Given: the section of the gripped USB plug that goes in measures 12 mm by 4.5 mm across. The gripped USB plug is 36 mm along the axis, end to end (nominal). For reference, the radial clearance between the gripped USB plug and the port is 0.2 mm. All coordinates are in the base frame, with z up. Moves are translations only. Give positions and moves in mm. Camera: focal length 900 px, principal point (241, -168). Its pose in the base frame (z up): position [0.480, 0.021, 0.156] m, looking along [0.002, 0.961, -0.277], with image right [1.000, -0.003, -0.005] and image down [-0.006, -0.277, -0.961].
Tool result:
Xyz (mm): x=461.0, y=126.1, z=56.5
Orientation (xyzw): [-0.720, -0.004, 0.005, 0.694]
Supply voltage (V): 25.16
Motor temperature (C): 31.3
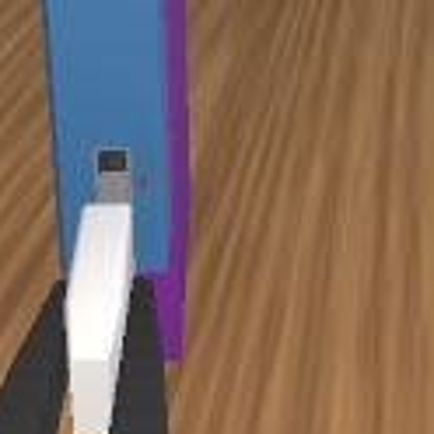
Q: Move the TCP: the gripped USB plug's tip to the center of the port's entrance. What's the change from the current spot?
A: x=-1.6, y=7.7, z=-2.0

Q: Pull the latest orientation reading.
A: [-0.720, -0.004, 0.005, 0.694]
